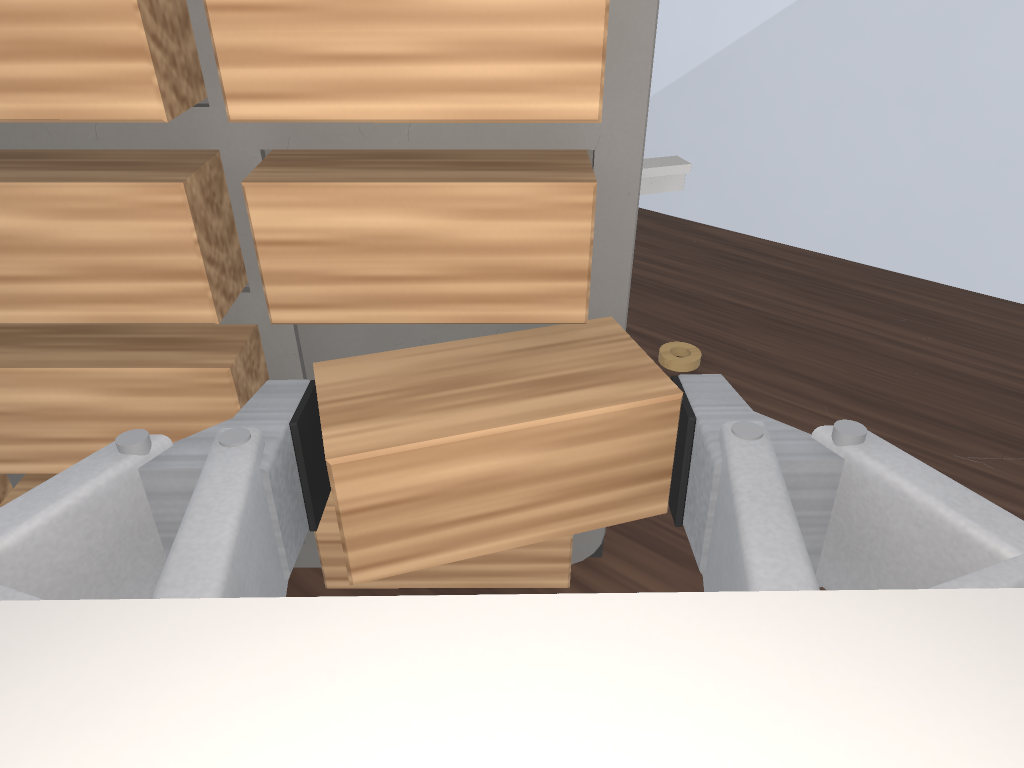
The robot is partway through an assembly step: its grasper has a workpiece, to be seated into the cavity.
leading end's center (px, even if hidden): x=472, y=395
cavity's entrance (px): x=442, y=381
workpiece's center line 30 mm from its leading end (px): x=516, y=488
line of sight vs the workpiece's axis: 35°
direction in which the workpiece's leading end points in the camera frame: [-0.29, -0.50, 0.82]
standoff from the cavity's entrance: 0.0127 m
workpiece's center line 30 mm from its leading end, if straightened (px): x=464, y=498
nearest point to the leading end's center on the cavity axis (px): x=437, y=415
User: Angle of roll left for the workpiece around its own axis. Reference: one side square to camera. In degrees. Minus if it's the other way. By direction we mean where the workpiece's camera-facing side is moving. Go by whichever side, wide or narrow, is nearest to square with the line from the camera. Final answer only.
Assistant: -18
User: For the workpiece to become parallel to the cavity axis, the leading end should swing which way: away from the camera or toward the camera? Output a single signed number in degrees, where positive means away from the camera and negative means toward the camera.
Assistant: -4
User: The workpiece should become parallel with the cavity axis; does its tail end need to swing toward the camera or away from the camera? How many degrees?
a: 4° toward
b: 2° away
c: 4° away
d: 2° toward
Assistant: c
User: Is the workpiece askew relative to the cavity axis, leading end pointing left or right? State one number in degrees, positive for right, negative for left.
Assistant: -16
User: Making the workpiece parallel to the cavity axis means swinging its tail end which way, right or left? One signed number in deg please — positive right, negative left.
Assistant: -16
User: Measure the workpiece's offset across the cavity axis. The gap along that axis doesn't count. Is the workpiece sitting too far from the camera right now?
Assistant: No
